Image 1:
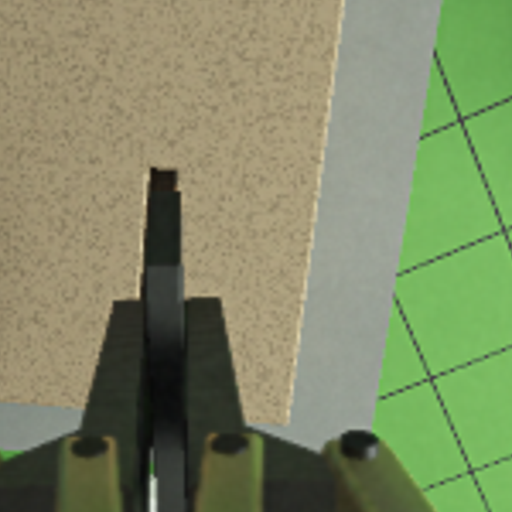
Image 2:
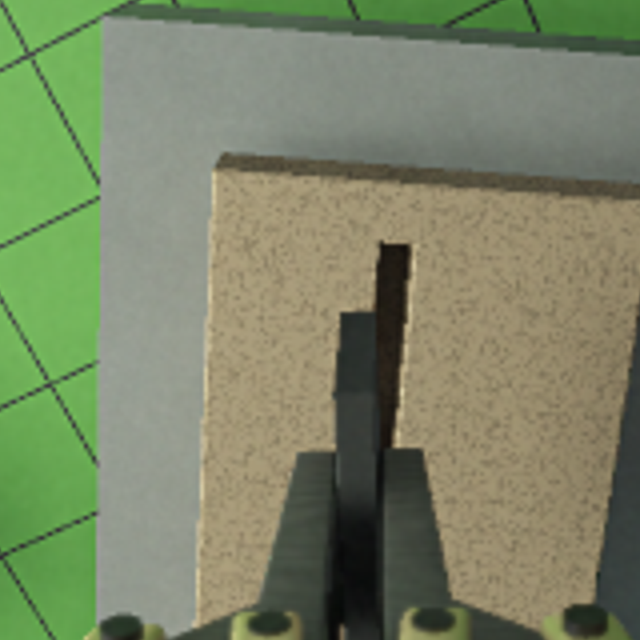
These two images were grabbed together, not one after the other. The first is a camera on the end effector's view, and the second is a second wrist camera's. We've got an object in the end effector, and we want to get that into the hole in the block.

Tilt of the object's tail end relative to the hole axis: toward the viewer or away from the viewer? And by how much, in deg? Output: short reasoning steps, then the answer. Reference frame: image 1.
Leading end at x=170, y=307
30 mm back along its center line: x=168, y=381
If it were straight, that would be at x=166, y=383
The difference has a component of 2.2 px toward the viewer
At about 5.79 px/mm, that's 2.2 / 5.79 = 0.4 mm
Its tail end leans asin(0.4 / 30) = 1° that way, so its leading end points away from the viewer
=> toward, 1°
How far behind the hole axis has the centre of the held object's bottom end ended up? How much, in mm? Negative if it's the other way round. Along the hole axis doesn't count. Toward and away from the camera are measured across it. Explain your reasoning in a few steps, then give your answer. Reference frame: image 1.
Image 1: leading end at x=170, y=307, hole at x=154, y=274
Image 2: leading end at x=363, y=448, hole at x=386, y=372
Let g be the gap along the axis, d the offset away from image 1's camera, and s the offset to the right in image 1
s ≈ 3.5 mm
In image 1 it looks 5.6 mm out along the axis: 0.37 g + 0.93 d - 0.02 s = 5.6
In image 2 it looks 11.2 mm out along the axis: 0.31 g - 0.94 d - 0.1 s = 11.2
Solving: g = 25.3 mm, d = -4.0 mm
=> -4.0
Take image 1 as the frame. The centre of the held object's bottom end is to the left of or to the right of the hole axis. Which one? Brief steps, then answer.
Leading end at x=170, y=307, hole at x=154, y=274
Gap along the axis ≈ 25.4 mm
Pushed straight in, it lands at x=173, y=257
Its miss has a component of 17.5 px to the right
Scale that way ≈ 5.07 px/mm
Offset = 17.5 / 5.07 = 3.5 mm
=> right
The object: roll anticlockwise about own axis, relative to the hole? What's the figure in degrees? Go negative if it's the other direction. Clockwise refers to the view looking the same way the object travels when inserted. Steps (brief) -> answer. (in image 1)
Across its leading end, its midline runs from x=156, y=308 to x=184, y=307
Matched to the hole, that would run from x=156, y=306 to x=184, y=309
So it's rolled about 7° anticlockwise
=> +7
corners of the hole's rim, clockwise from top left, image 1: x=148, y=168, x=176, y=170, x=159, y=374, x=133, y=372
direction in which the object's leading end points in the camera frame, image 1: [0.04, -0.38, 0.92]
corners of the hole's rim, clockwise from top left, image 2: x=380, y=243, x=414, y=245, x=391, y=494, x=359, y=491
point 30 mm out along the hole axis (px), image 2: x=388, y=436
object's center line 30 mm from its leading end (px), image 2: x=360, y=533
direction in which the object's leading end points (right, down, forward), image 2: [0.04, -0.38, 0.92]
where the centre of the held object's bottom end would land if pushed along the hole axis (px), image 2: x=363, y=393
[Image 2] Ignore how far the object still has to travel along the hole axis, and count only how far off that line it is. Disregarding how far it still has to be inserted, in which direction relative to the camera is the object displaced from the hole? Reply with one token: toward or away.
away
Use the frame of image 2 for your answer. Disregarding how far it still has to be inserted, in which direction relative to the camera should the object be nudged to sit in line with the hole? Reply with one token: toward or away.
toward
